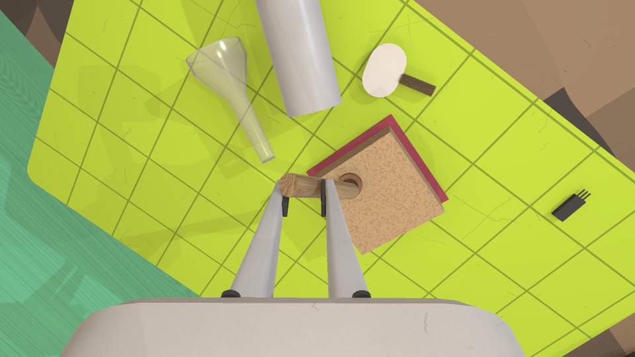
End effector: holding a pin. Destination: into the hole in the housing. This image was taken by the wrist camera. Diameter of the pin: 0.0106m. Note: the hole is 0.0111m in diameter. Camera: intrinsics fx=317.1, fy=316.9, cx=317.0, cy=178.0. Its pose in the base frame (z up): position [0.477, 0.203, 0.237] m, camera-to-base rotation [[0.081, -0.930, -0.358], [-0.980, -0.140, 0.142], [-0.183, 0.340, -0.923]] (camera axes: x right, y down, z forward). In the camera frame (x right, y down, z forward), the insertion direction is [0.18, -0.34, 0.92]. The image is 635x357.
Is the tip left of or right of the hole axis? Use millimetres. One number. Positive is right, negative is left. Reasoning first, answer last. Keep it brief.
Tip at (350, 191), hole at (349, 186)
Gap along the axis ≈ 10.5 mm
Pushed straight in, it lands at (352, 185)
Its miss has a component of 2.4 px right
Scale that way ≈ 1.46 px/mm
Offset = 2.4 / 1.46 = 1.6 mm
=> 1.6
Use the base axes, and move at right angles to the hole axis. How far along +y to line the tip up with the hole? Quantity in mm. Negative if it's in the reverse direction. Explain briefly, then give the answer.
Move right ≈ -1.6 mm, along [-0.10, -1.00, 0.00]
Move farther from the camera ≈ 1.1 mm, along [-1.00, 0.10, 0.00]
y: -1.6 × -1.0 + 1.1 × 0.1 = 1.7 mm
=> 1.7
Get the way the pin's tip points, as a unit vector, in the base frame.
[-0.35, -0.31, -0.88]
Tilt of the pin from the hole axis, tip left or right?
Right
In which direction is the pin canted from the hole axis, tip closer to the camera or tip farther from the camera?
Farther
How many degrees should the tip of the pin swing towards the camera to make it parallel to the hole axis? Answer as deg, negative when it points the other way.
20
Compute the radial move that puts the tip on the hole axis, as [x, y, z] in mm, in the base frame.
[-0.9, 1.7, 0.0]
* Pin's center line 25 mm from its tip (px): (336, 189)
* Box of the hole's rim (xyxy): [341, 178, 357, 193]
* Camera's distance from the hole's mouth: 22.0 cm
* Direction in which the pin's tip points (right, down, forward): [0.43, 0.07, 0.90]
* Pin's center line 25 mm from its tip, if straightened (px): (347, 207)
